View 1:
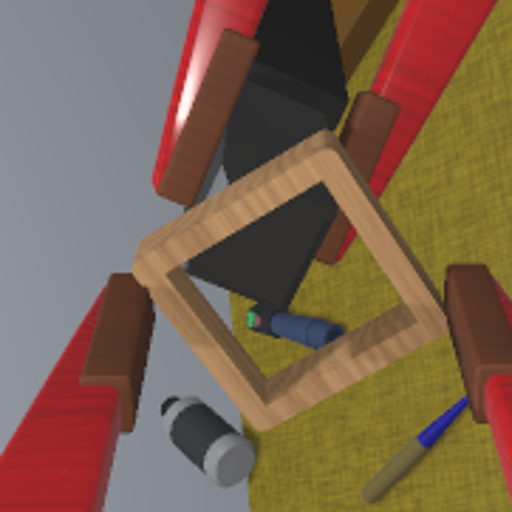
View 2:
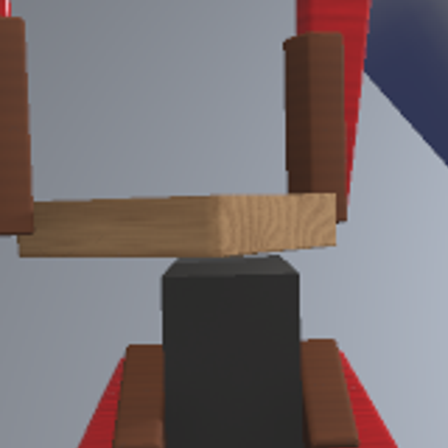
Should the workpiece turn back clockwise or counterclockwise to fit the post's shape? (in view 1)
counterclockwise
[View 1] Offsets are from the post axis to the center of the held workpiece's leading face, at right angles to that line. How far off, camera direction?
4.4 mm too far from the camera.
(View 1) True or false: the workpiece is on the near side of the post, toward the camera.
False
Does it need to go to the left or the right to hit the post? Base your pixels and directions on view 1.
left
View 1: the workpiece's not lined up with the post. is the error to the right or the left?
to the right
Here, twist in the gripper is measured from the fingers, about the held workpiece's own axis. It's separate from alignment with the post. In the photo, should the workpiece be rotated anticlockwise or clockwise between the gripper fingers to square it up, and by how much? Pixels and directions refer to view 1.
It should be rotated 31° clockwise between the fingers.
